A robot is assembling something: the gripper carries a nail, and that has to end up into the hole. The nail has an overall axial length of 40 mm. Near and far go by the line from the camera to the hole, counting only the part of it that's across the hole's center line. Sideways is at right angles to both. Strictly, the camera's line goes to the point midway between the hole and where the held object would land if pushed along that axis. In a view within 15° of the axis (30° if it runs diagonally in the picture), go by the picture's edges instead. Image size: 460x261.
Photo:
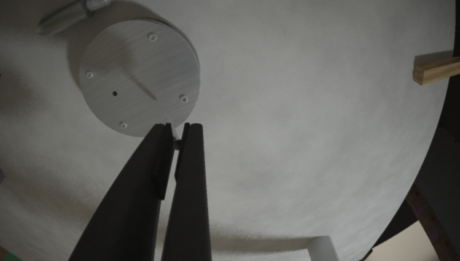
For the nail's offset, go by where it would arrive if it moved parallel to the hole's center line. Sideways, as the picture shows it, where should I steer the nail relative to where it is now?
Further left

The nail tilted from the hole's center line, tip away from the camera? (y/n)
yes

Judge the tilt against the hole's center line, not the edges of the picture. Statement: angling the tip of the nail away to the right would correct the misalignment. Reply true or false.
true
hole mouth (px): [114, 93]
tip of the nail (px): [165, 111]
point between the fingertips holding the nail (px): [179, 135]
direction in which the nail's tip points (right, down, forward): [-0.35, -0.43, 0.83]
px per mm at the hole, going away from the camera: 1.5
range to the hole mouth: 12.8 cm
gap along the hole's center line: 6.4 mm
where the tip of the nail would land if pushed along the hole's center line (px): [167, 106]
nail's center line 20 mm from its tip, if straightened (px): [160, 132]
